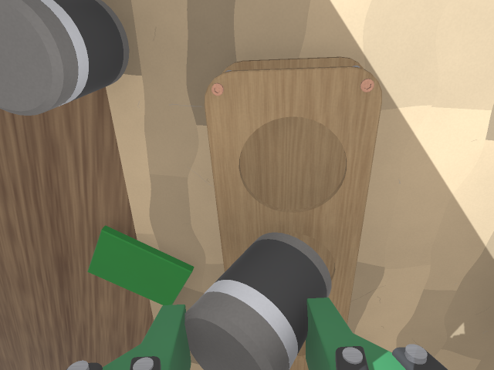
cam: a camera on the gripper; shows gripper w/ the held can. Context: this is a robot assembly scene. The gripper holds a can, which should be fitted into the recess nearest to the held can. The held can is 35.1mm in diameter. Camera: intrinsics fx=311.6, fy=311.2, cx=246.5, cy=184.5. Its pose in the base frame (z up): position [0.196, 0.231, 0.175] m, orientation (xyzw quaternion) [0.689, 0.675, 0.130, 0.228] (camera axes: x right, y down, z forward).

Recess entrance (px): (289, 267)
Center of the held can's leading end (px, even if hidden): (290, 267)
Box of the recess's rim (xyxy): [246, 232, 335, 298]
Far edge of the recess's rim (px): (289, 298)
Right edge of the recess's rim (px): (335, 270)
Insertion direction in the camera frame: [0.13, -0.49, 0.86]
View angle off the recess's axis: 44°
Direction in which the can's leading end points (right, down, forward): [0.55, -0.42, 0.72]
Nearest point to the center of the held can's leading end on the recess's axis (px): (289, 286)
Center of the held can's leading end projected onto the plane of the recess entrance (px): (291, 249)
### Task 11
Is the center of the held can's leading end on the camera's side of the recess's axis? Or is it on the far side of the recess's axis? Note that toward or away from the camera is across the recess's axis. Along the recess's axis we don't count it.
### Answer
Camera's side
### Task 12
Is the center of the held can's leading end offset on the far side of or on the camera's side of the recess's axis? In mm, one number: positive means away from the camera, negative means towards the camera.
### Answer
-10.8
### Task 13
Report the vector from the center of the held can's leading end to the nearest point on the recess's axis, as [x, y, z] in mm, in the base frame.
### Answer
[10.8, -0.4, 0.0]
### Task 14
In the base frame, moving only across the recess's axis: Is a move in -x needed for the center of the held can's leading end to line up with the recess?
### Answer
No
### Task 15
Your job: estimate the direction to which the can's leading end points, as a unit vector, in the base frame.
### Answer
[0.02, 0.44, -0.90]
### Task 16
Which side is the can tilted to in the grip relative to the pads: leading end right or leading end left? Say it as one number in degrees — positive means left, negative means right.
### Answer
-35
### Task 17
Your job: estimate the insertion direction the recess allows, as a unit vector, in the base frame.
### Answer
[0.00, 0.00, -1.00]
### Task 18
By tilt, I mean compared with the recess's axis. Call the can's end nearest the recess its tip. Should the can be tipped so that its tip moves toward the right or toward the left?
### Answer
Its tip should move toward the left.
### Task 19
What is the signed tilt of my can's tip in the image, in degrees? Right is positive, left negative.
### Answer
26°
